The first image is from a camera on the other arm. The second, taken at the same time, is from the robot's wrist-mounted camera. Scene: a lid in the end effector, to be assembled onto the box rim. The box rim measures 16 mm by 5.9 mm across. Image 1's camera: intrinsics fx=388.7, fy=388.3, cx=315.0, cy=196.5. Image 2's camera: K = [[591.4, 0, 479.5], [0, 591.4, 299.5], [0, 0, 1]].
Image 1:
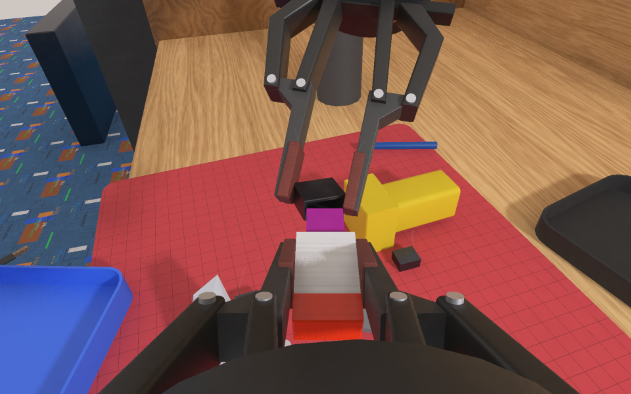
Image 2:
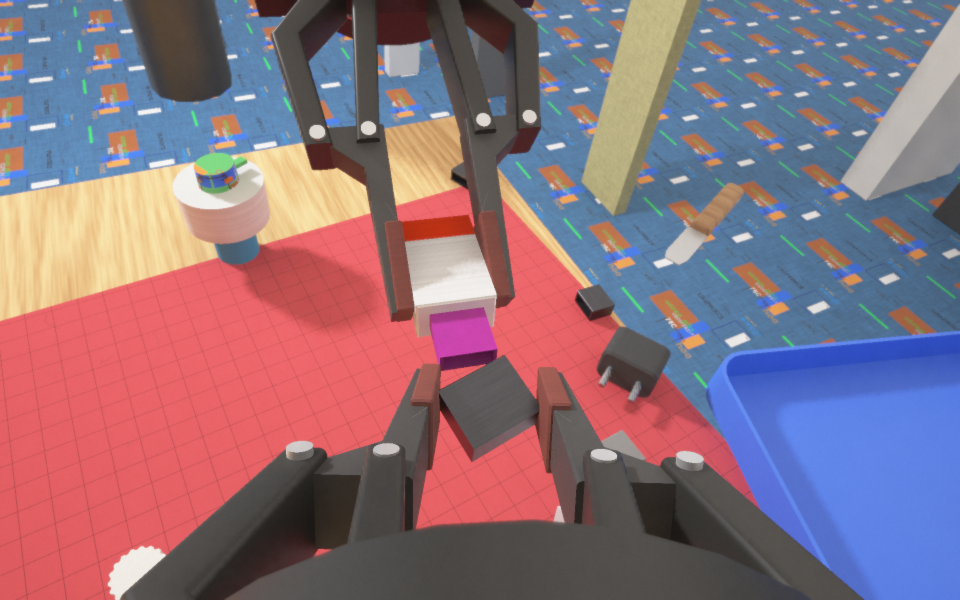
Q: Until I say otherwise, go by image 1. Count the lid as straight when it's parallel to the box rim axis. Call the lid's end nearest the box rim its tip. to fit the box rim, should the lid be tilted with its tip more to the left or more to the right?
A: left
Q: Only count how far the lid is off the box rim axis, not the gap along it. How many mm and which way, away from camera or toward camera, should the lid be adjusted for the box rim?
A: 2.0 mm toward the camera.
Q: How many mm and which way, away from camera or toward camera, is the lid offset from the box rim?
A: 2.0 mm away from the camera.
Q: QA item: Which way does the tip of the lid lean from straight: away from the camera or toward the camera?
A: The tip leans 12° toward the camera.
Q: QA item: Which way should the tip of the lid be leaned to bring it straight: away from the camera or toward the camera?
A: The tip should be leaned 12° away from the camera.
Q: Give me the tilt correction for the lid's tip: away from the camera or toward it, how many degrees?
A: Away from the camera, 12°
